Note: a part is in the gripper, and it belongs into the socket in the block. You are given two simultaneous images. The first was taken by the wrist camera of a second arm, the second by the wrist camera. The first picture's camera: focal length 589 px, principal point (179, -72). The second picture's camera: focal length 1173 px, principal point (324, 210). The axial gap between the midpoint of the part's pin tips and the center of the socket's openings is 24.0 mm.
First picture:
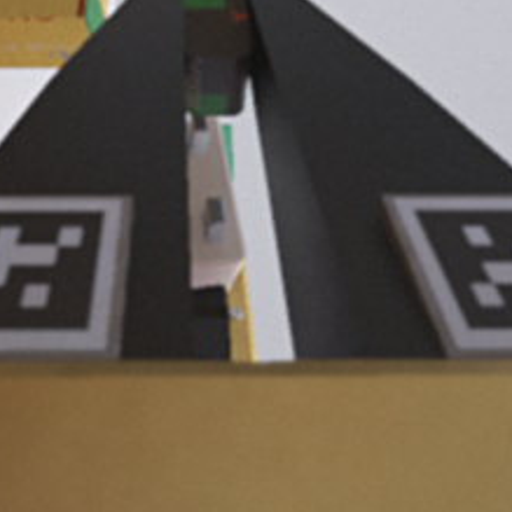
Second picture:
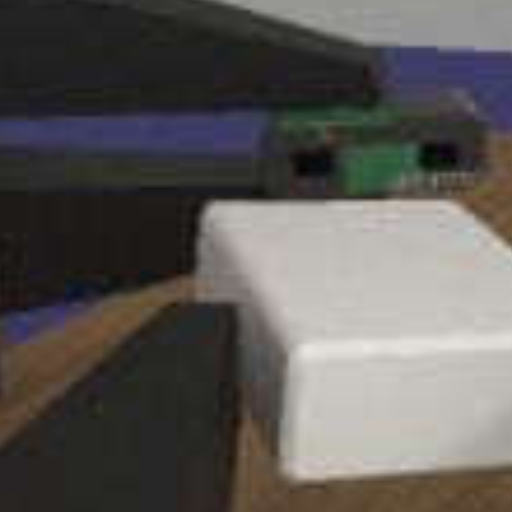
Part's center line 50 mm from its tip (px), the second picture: (413, 354)
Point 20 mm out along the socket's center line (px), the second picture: (386, 196)
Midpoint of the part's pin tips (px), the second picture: (295, 211)

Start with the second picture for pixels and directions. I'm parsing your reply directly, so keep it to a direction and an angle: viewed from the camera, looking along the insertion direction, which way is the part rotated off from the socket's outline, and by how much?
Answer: clockwise 9°
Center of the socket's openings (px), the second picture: (375, 160)
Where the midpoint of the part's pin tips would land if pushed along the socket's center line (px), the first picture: (211, 98)
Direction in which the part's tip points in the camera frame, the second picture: [-0.30, -0.33, 0.90]

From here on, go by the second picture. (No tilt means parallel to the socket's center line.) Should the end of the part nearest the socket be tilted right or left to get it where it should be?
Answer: right

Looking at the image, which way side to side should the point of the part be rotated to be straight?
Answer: Right
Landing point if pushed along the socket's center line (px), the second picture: (292, 165)

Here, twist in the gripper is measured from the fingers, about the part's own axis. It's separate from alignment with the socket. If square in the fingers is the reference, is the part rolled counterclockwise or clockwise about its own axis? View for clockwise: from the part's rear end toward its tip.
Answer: Clockwise
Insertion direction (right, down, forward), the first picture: [0.00, -0.82, -0.57]
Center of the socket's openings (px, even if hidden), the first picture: (208, 50)
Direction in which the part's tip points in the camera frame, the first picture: [0.03, -0.65, -0.76]
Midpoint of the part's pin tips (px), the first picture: (207, 162)

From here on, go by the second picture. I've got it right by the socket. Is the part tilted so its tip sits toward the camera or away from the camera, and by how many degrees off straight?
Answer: Tip toward the camera, 4°

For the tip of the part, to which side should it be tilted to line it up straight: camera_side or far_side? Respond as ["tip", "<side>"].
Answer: ["tip", "far_side"]

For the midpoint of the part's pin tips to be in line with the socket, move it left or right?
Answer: Right
